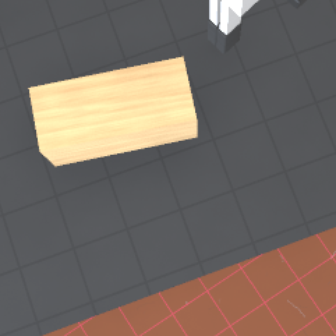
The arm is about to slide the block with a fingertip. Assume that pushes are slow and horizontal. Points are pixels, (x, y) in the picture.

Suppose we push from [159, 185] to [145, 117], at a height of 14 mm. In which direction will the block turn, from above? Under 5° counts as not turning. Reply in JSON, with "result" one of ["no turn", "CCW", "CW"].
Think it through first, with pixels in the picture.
In the picture, it goes mostly up.
The center of mass is at [116, 113].
The push's line passes right of the center of mass.
Pushing up, right of the center of mass, turns it counterclockwise.
Answer: {"result": "CCW"}
